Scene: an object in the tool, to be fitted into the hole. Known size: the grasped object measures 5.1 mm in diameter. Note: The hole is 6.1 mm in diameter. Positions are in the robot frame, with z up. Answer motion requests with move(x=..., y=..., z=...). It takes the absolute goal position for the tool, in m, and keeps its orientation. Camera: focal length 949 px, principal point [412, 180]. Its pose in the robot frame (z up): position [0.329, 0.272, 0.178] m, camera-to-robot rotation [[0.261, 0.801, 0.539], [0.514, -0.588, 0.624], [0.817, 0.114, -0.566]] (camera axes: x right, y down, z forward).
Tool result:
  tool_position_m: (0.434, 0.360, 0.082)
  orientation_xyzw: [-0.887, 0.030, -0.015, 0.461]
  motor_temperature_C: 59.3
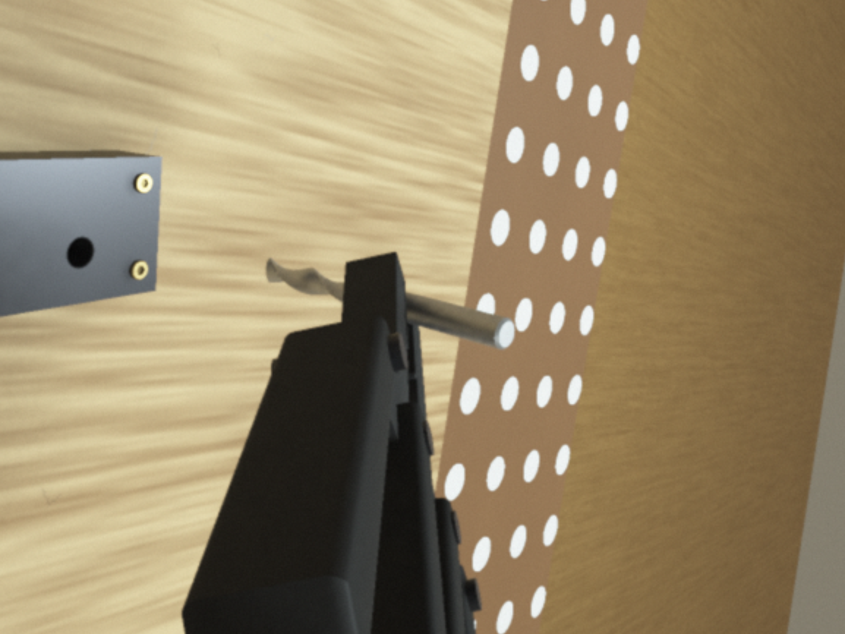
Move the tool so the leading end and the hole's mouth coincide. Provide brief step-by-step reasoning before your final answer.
Now at (0.434, 0.360, 0.082)
Move by (-0.008, -0.014, -0.037)
x: 0.434 - 0.008 = 0.426
y: 0.360 - 0.014 = 0.346
z: 0.082 - 0.037 = 0.045
Final answer: move(x=0.426, y=0.346, z=0.045)
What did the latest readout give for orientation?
[-0.887, 0.030, -0.015, 0.461]
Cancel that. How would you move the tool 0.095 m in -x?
move(x=0.339, y=0.360, z=0.082)
